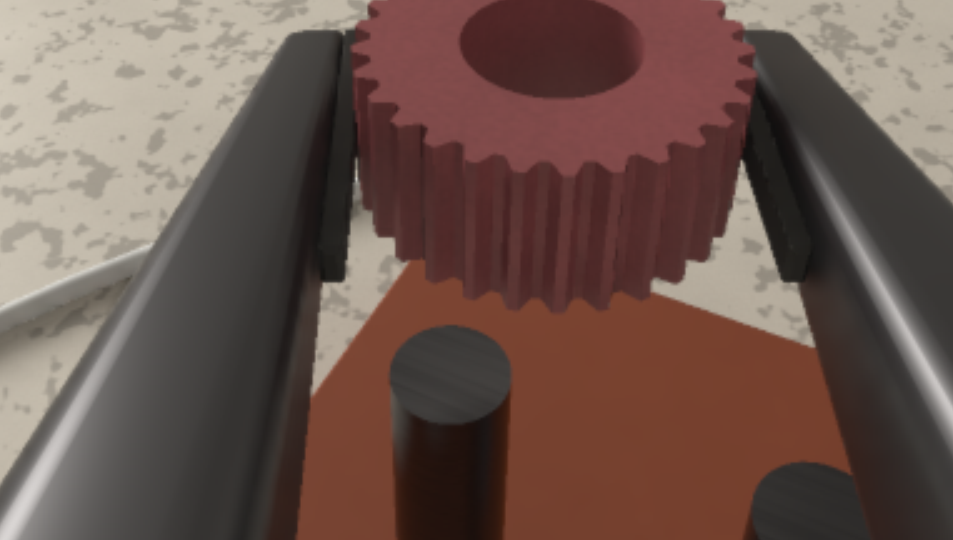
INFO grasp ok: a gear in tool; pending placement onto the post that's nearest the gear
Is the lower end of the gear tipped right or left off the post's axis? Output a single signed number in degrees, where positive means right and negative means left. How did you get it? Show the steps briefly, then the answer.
Lower end at (543, 172)
10 mm back along its center line: (549, 89)
If it were straight, that would be at (549, 89)
The difference has a component of 0.0 px right
At about 11.01 px/mm, that's 0.0 / 11.01 = 0.0 mm
Its back end leans asin(0.0 / 10) = 0° that way
So: 0
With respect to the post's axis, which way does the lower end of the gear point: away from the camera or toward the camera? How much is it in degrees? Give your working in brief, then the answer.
If it were straight, the gear would be seen about 49° from end-on
It's seen about 49° from end-on
Its back end leans 49 - 49 = 0°
So: 0°
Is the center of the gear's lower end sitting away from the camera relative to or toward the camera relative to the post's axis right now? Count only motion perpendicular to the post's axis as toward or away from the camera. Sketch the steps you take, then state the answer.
Lower end at (543, 172), post at (450, 372)
Gap along the axis ≈ 28.7 mm
Pushed straight on, it lands at (531, 371)
Its miss has a component of 5.4 px away from the camera
Scale that way ≈ 7.33 px/mm
Offset = 5.4 / 7.33 = 0.7 mm
So: away
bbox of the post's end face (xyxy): [389, 325, 511, 424]
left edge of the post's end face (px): (389, 369)
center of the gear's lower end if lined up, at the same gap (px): (451, 174)
